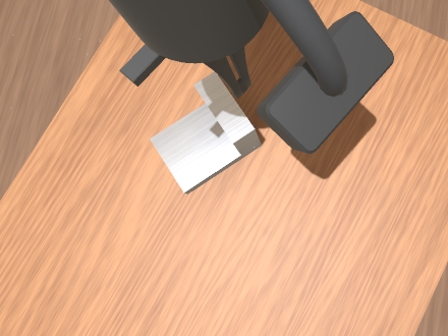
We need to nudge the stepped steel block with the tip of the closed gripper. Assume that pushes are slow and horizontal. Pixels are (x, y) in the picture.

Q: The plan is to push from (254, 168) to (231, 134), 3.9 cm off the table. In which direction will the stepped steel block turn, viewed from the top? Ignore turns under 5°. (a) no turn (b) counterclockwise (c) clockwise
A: b
